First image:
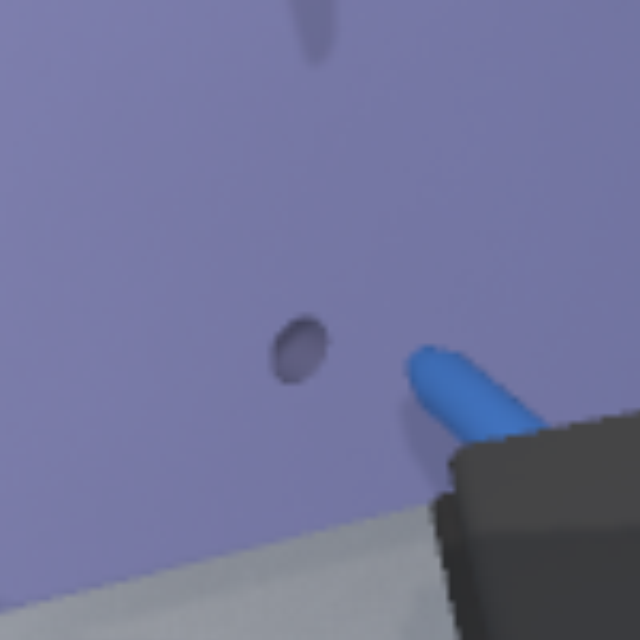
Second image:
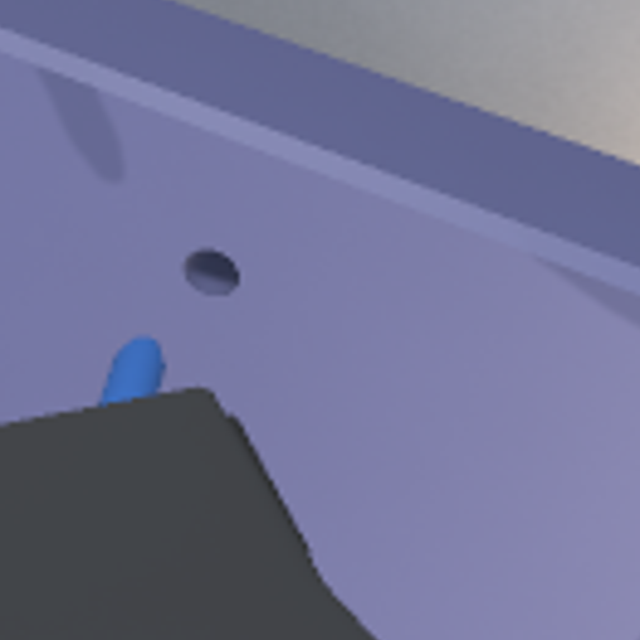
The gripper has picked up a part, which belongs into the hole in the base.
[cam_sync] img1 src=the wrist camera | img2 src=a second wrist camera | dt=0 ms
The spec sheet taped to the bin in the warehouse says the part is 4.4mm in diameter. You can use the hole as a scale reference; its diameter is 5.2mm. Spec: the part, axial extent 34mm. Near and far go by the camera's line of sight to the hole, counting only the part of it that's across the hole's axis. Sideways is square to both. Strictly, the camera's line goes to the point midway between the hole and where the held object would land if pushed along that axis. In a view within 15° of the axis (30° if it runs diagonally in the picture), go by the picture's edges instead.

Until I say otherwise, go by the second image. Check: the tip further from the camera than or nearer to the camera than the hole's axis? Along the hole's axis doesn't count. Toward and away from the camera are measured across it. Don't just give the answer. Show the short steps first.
The second image: tip at [144, 348], hole at [211, 273]
The first image: tip at [423, 364], hole at [299, 350]
Let g be the gap along the axis, d the offset away from the second image's camera, and s the offset to the right in the second image
s ≈ -1.5 mm
In the second image it looks 8.7 mm out along the axis: 0.61 g + 0.79 d + 0.01 s = 8.7
In the first image it looks 7.6 mm out along the axis: 0.71 g - 0.28 d - 0.65 s = 7.6
Solving: g = 10.5 mm, d = 2.9 mm
=> Further
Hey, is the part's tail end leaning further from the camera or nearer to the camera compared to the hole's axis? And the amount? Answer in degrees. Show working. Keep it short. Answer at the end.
If it were straight, the part would be seen about 41° from end-on
It's seen about 35° from end-on
Its tail end leans 41 - 35 = 6° nearer to the camera, so its tip points further from the camera
=> Nearer, 6°
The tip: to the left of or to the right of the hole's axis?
Left
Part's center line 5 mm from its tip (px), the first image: [464, 399]
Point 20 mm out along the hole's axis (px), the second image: [135, 398]
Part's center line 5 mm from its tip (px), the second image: [134, 379]
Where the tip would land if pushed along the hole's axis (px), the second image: [183, 286]
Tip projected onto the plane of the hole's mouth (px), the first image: [323, 311]
